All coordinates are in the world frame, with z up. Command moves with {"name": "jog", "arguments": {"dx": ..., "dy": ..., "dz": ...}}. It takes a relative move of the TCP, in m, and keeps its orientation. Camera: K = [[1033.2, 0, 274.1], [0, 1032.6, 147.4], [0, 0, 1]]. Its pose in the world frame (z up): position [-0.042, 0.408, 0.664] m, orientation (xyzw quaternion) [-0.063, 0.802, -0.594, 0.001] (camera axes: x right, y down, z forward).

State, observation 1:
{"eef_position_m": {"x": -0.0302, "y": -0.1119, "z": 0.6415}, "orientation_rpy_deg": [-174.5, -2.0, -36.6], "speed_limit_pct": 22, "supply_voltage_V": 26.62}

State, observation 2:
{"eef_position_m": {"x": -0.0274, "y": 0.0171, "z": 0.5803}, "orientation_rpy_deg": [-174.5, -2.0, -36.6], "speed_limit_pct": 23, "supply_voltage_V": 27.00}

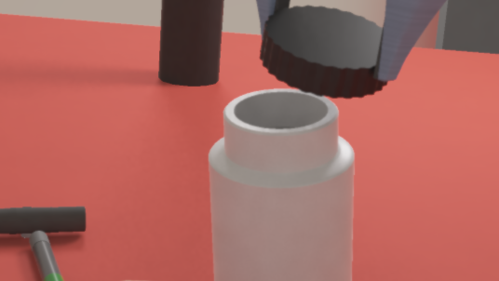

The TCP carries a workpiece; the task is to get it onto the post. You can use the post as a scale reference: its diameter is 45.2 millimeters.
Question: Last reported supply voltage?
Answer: 27.00 V
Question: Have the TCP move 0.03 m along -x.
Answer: {"name": "jog", "arguments": {"dx": -0.0300, "dy": 0.0000, "dz": 0.0000}}
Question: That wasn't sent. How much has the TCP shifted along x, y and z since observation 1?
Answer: {"x": 0.0028, "y": 0.1290, "z": -0.0612}
